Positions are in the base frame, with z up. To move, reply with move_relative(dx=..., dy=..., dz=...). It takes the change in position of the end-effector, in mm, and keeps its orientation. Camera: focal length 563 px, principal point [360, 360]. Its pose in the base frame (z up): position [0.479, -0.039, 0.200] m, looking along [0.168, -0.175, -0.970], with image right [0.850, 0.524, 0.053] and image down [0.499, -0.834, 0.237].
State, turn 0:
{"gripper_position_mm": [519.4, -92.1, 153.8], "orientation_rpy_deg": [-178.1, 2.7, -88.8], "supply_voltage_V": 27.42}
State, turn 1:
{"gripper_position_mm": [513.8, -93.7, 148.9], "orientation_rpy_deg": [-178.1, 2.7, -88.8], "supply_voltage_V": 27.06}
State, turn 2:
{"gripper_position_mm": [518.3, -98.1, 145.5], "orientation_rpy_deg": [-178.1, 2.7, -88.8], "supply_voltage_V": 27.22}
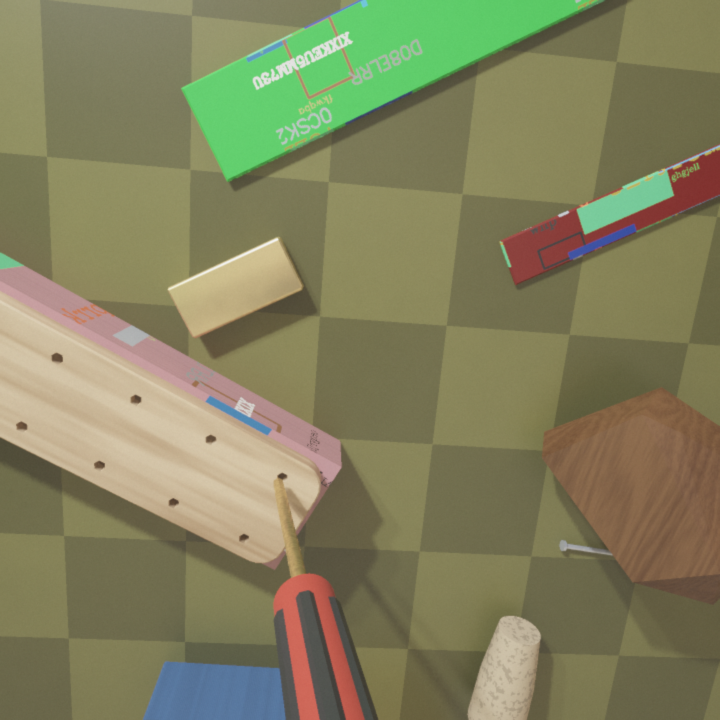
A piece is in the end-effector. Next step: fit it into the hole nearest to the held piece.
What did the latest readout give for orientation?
[-178.1, 2.7, -88.8]

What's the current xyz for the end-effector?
[518.3, -98.1, 145.5]

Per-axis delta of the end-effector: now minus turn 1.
[4.5, -4.4, -3.4]
